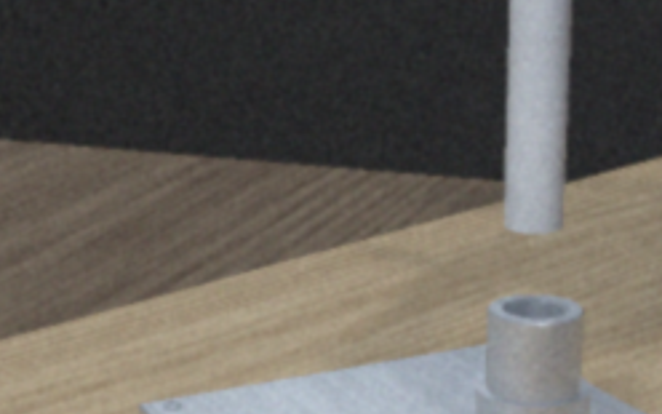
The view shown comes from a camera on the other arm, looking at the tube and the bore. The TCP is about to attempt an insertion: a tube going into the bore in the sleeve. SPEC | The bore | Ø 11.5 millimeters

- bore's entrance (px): [535, 308]
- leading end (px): [533, 226]
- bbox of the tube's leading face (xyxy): [504, 218, 562, 233]
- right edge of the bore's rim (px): [566, 309]
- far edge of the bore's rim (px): [536, 299]
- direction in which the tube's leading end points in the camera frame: [-0.01, 0.93, 0.36]
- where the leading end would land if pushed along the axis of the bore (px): [530, 308]
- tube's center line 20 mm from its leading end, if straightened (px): [537, 118]
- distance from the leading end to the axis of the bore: 1.0 mm
